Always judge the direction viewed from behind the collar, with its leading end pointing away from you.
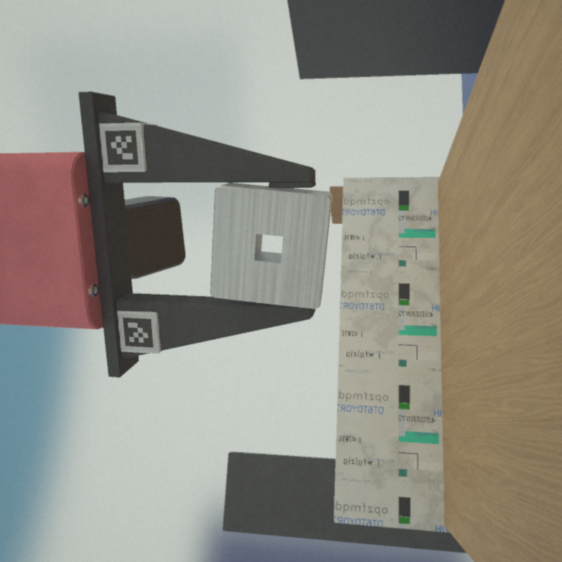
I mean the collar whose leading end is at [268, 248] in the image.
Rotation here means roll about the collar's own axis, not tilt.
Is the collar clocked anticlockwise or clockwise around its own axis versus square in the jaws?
Anticlockwise

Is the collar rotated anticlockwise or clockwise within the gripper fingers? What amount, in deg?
5.4 deg anticlockwise

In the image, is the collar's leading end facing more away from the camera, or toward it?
Toward
